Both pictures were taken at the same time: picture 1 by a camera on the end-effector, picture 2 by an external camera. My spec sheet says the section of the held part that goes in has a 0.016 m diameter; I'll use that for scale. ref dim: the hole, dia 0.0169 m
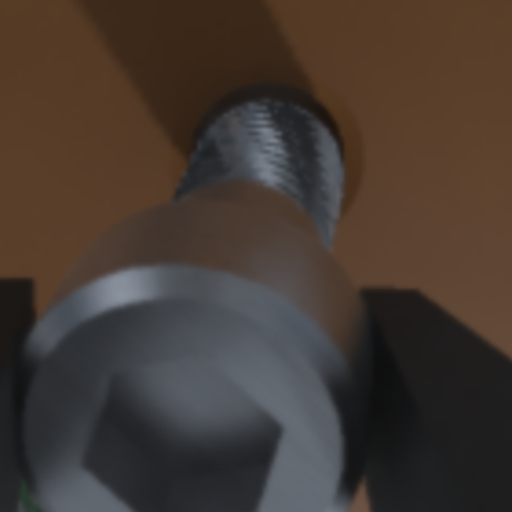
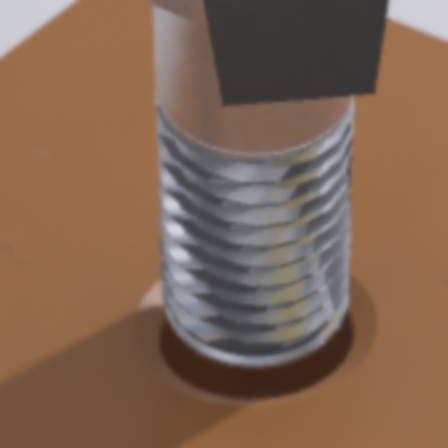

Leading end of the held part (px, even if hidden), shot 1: (268, 170)
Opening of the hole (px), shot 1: (267, 163)
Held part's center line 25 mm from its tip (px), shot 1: (240, 258)
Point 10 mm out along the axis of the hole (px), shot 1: (273, 192)
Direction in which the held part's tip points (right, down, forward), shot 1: [0.16, -0.44, 0.89]
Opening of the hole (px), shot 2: (256, 324)
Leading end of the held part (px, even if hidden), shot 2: (254, 300)
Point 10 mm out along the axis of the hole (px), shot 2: (251, 234)
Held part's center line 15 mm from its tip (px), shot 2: (255, 182)
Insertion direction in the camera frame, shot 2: [-0.04, 0.76, 0.65]
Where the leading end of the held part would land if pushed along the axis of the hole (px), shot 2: (256, 324)
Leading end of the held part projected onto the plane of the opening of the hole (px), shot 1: (267, 163)

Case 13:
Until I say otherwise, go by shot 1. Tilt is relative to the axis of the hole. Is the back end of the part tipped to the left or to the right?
left

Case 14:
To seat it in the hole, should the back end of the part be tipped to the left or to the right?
right
